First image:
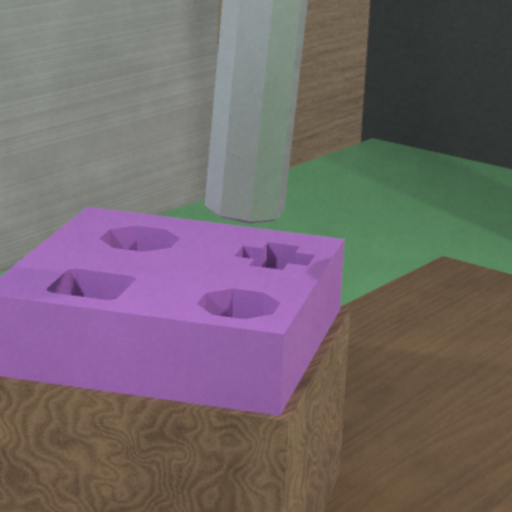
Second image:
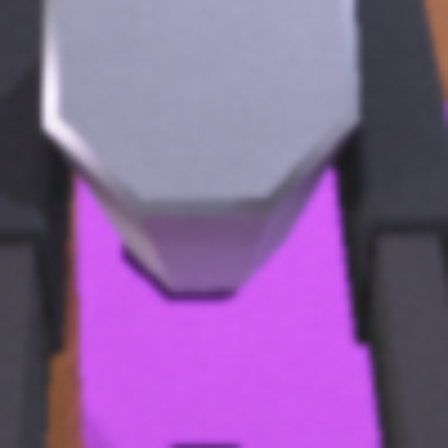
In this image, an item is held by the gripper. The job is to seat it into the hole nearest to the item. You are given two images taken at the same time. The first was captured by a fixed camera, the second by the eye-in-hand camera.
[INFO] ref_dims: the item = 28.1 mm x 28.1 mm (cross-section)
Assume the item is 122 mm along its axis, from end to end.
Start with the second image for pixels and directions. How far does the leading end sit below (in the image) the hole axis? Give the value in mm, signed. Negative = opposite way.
1.0
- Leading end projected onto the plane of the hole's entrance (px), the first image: [241, 302]
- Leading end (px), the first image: [244, 210]
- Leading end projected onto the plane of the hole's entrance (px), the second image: [192, 231]
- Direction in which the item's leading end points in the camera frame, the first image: [-0.14, 0.88, 0.46]
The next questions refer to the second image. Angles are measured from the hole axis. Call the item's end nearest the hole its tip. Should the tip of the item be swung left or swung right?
It should be swung left.
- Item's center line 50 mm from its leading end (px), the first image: [257, 79]
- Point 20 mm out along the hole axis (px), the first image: [240, 254]
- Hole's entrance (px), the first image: [238, 303]
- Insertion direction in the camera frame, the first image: [-0.07, 0.89, 0.45]
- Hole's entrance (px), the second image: [196, 226]
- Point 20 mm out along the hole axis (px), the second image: [202, 215]
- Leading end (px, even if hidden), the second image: [204, 210]
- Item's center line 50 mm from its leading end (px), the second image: [203, 170]
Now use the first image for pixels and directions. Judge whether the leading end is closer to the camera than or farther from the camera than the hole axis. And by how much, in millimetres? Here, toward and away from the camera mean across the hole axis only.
Farther, 0.7 mm
